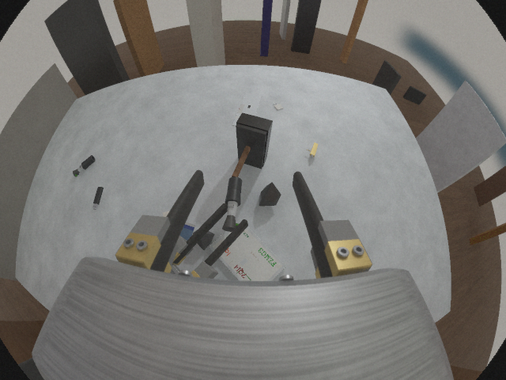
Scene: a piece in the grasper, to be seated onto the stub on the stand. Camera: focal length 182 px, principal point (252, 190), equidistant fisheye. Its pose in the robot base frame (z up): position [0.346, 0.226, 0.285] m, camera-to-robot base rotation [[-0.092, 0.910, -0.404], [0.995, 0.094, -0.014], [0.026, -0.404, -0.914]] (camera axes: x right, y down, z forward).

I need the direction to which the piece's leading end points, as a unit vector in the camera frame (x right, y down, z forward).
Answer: [0.06, -0.85, 0.52]

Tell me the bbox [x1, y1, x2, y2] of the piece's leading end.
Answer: [228, 176, 242, 184]

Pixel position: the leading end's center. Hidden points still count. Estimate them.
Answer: (235, 180)

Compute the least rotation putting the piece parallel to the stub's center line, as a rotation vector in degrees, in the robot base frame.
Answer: [2, 7, -16]

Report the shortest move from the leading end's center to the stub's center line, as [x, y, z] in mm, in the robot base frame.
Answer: [-0.8, -3.0, 1.3]

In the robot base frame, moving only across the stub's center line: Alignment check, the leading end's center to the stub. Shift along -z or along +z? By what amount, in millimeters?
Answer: Can't tell exactly from this view: probably between 6.0 mm -z and 7.0 mm +z. A closer look or another angle would help.

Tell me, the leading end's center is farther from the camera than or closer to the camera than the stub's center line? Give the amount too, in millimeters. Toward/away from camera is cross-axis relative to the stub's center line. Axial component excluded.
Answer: Can't tell exactly from this view: probably between 11.0 mm closer and 4.0 mm farther. I'd look again from closer, or from another side.

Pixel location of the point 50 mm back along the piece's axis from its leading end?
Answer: (231, 212)

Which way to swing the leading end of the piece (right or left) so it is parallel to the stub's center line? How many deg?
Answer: right, 14 degrees

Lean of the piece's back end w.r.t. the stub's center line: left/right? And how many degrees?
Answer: right, 14 degrees

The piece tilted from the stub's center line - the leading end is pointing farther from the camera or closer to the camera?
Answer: farther

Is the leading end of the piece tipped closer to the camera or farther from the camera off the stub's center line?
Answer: farther

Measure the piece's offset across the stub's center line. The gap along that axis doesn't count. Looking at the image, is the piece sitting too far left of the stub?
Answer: No

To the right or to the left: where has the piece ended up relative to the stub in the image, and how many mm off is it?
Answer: To the right, 3.3 mm

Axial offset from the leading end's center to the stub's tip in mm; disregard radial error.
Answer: 3.2 mm

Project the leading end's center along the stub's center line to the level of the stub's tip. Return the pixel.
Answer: (236, 178)

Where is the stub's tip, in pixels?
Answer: (234, 177)
